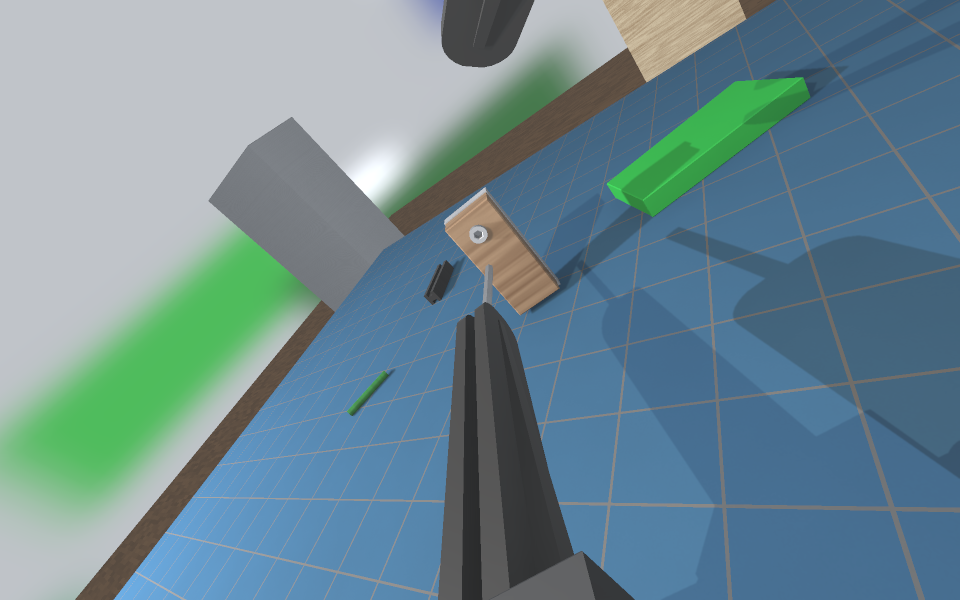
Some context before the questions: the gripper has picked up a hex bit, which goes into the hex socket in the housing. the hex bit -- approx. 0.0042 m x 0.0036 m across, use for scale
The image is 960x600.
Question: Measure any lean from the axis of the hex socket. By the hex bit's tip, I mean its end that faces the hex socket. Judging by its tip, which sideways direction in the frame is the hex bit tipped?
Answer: Right

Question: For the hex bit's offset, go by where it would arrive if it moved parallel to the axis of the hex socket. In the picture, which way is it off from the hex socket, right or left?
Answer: right

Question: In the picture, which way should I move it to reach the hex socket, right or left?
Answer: left

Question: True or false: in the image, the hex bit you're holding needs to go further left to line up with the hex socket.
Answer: True

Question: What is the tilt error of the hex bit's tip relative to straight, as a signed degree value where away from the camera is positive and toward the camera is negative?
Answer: +6°

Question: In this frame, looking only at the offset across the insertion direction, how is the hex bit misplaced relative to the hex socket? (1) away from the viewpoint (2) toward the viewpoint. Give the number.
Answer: 1
